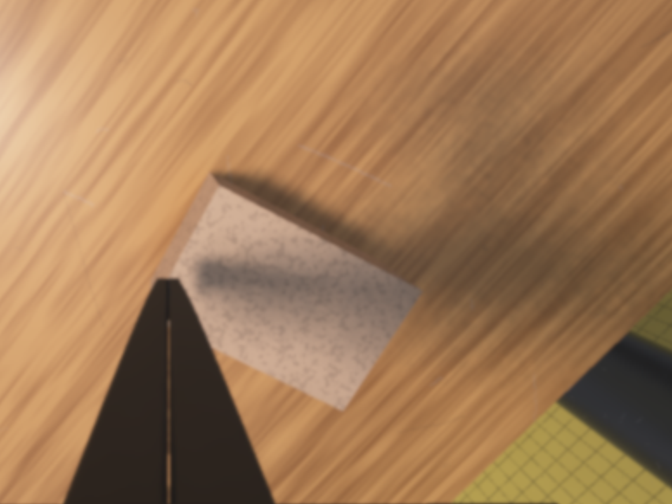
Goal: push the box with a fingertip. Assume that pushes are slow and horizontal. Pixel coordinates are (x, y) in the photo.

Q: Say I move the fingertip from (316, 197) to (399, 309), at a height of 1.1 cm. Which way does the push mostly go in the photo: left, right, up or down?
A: down

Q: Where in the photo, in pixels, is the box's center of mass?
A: (272, 284)

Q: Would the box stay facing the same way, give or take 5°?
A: No
